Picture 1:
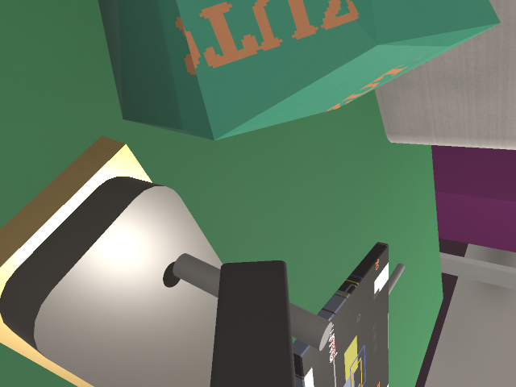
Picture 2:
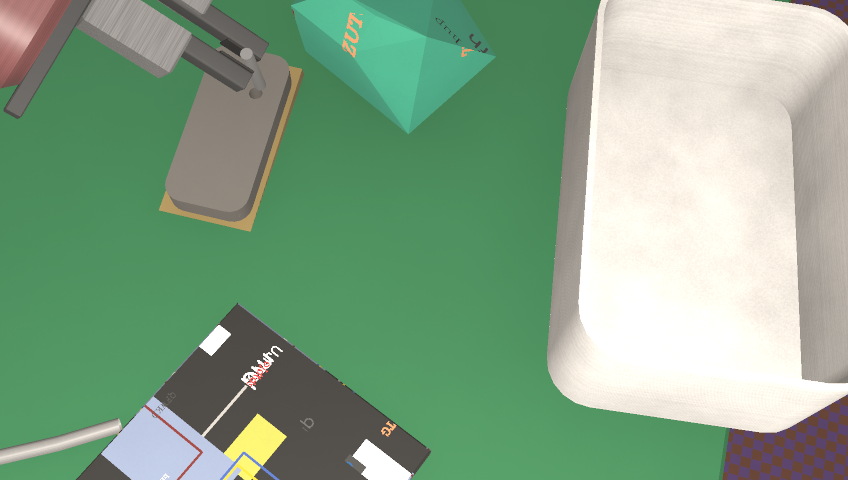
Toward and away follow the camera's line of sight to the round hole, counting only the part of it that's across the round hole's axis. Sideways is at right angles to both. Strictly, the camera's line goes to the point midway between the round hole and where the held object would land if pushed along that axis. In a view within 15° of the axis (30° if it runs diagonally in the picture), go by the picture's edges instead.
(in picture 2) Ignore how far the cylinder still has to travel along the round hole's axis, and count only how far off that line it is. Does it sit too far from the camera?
Yes.
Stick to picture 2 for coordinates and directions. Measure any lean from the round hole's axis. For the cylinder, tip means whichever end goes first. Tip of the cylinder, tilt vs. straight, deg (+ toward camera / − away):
-6°
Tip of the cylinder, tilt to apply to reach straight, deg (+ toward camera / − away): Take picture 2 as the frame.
6°
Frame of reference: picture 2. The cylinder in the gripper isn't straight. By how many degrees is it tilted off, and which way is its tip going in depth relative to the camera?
6°, tip away from the camera
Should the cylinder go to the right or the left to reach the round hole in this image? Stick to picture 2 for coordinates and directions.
The left
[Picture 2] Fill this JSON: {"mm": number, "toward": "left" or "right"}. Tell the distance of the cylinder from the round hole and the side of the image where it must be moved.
{"mm": 3, "toward": "left"}
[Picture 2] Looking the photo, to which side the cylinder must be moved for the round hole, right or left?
Left
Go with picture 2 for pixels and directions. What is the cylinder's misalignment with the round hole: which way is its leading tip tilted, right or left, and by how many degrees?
Right, 4 degrees
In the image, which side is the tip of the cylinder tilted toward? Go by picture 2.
Right
